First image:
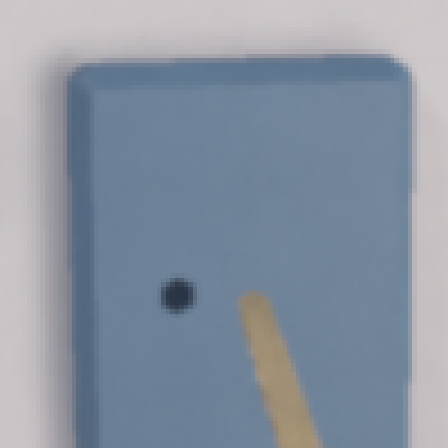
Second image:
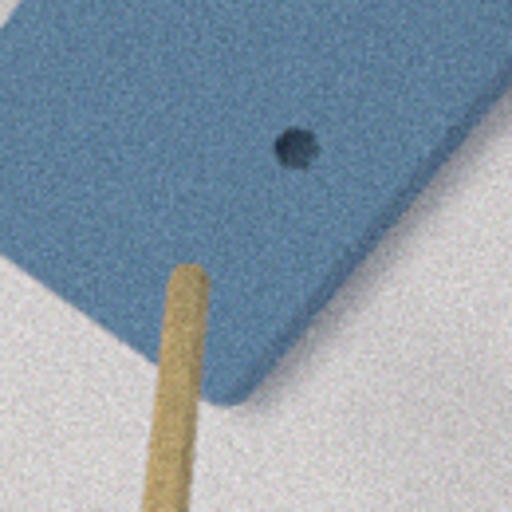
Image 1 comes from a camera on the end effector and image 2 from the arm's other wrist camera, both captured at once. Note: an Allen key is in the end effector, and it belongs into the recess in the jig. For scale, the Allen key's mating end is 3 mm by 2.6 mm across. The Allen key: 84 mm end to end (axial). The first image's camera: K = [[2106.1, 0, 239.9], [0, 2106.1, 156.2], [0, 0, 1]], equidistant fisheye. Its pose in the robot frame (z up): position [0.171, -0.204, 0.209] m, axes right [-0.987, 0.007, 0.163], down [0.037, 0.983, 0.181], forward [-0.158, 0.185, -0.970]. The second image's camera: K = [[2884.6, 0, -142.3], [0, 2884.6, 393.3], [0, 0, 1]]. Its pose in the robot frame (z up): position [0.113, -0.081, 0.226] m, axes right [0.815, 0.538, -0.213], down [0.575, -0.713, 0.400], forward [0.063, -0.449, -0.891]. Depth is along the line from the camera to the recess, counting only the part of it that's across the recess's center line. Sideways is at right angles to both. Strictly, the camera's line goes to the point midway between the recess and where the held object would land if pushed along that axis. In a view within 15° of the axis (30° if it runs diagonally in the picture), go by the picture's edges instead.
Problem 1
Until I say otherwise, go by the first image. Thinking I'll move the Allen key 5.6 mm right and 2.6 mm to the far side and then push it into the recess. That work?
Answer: No. That move goes the wrong way. Tilt the Allen key's back end 4.1 degrees right and 3.6 degrees to the far side, pivoting on its tip. Twist it 5.3 degrees clockwise, as seen from its back end. Shift the Allen key 5.6 mm left and 2.6 mm to the far side. Then slide it straight in.
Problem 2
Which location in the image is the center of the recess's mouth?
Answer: [177, 295]
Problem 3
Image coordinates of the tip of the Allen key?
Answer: [253, 305]
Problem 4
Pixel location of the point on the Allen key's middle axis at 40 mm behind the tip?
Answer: [296, 437]
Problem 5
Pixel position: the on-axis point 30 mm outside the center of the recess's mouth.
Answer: [224, 380]
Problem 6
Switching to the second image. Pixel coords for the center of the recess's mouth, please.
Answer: [296, 149]
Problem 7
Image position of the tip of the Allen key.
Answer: [189, 278]
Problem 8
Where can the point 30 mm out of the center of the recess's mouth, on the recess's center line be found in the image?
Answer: [263, 287]
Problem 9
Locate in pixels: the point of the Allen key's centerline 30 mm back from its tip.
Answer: [168, 480]
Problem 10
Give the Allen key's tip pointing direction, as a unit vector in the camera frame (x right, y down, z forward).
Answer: [0.15, -0.46, 0.87]
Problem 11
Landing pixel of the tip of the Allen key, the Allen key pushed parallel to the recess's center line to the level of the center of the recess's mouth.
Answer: [223, 169]
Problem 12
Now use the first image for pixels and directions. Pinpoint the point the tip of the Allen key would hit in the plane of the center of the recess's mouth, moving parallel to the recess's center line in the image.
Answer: [212, 245]
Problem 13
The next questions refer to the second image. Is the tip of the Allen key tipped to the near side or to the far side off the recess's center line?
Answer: Near side
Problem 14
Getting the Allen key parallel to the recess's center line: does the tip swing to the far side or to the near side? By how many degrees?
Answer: Far side, 3.0 degrees
